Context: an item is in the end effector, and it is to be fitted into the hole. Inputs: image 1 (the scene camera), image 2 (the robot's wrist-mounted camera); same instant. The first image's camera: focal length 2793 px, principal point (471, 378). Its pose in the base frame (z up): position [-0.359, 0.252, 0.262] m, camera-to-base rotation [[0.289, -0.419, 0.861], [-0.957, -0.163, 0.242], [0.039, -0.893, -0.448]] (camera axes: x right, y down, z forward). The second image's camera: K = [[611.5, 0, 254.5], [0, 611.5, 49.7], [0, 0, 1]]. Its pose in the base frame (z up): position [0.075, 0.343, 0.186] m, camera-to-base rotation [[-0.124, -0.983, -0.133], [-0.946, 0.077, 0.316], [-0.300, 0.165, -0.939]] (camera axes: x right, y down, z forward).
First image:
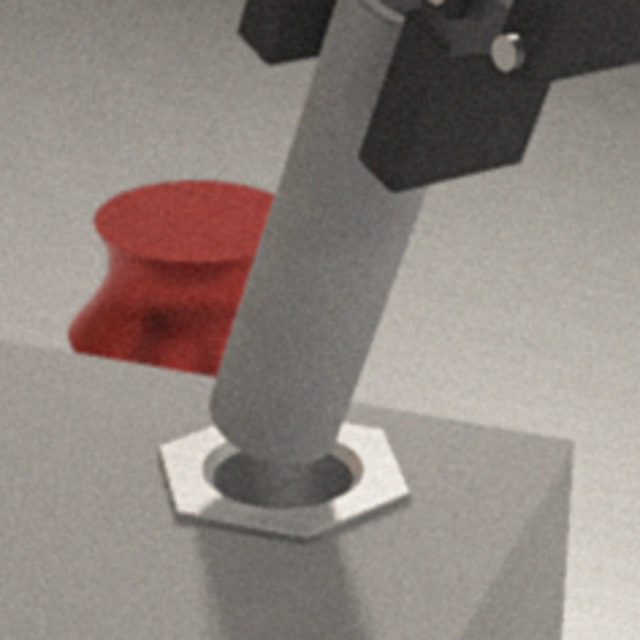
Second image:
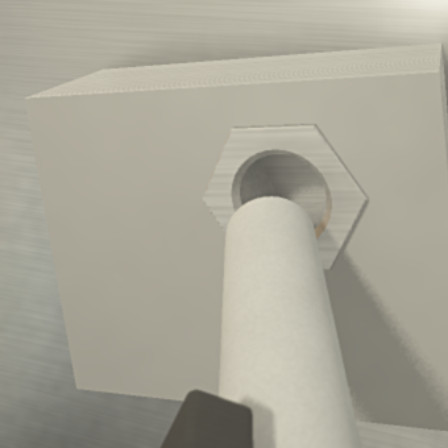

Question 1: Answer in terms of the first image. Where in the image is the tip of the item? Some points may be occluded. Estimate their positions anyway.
(273, 418)
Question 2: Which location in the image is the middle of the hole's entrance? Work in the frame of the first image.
(283, 468)
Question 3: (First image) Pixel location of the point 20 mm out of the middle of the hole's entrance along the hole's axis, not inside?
(284, 357)
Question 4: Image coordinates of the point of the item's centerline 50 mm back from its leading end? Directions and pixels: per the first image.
(358, 171)
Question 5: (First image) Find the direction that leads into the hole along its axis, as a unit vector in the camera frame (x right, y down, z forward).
[-0.04, 0.89, 0.45]
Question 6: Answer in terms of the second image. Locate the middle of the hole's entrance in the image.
(280, 199)
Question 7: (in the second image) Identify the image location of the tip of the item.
(270, 237)
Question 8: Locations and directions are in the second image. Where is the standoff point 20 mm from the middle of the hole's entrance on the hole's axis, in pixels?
(257, 235)
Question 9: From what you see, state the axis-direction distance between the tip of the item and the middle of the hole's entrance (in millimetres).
11.4 mm
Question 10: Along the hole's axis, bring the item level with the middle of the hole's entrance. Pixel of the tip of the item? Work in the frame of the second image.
(282, 216)
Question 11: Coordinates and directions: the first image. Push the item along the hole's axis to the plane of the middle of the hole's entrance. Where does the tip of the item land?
(273, 481)
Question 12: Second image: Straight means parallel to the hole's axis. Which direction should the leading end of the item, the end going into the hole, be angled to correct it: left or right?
right
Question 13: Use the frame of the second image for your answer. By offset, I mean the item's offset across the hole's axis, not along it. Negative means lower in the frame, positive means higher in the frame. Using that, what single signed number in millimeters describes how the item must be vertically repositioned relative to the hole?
+4.6 mm
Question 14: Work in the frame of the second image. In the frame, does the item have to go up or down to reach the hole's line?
It has to go up in the frame.
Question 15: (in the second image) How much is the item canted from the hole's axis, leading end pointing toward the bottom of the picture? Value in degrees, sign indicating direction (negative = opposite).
-5.0
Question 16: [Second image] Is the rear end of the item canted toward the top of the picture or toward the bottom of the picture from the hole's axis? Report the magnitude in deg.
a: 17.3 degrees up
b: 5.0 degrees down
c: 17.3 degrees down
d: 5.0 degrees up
b
